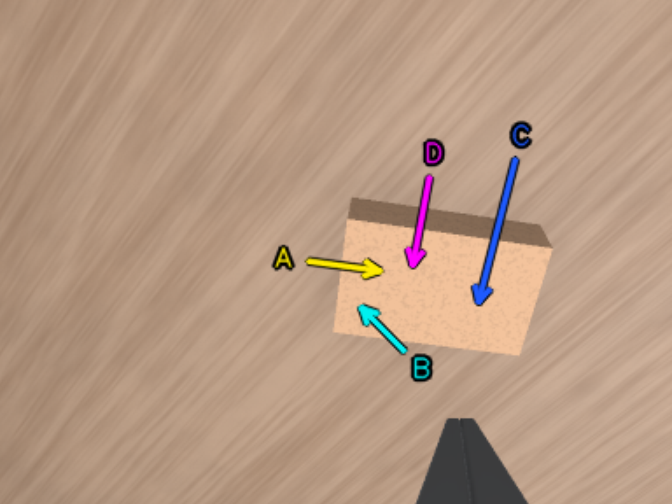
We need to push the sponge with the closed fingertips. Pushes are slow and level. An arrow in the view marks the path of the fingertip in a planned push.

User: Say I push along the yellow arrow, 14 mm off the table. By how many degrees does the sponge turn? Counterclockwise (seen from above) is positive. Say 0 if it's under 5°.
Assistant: 0

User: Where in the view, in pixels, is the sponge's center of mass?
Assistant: (437, 278)

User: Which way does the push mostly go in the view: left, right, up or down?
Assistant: right

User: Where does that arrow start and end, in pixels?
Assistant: From (308, 261) to (379, 270)
